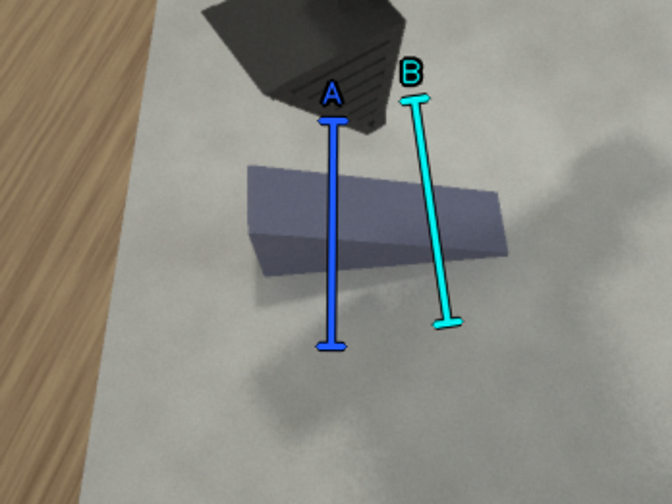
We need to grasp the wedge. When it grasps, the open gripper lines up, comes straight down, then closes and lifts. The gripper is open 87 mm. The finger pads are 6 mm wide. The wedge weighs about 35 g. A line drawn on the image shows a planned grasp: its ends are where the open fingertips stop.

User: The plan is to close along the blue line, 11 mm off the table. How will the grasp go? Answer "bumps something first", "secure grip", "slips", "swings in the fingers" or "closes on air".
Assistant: secure grip
